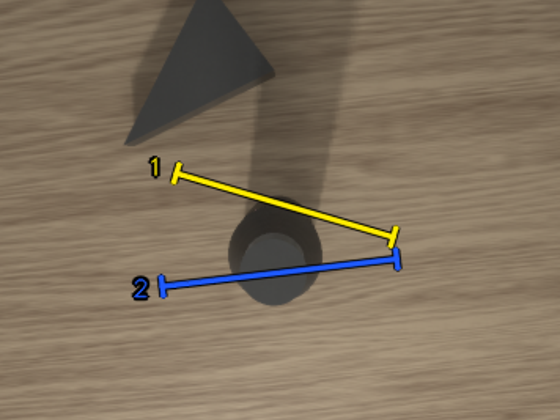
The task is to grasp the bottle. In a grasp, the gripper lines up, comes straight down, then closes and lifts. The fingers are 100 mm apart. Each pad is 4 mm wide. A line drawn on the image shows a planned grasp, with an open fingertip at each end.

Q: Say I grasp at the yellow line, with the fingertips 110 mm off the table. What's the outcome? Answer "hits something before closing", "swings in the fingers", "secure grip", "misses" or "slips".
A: misses
